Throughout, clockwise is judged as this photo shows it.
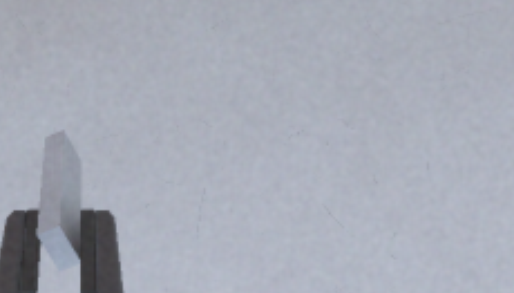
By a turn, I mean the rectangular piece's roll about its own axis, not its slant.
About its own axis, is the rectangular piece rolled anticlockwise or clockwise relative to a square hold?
anticlockwise
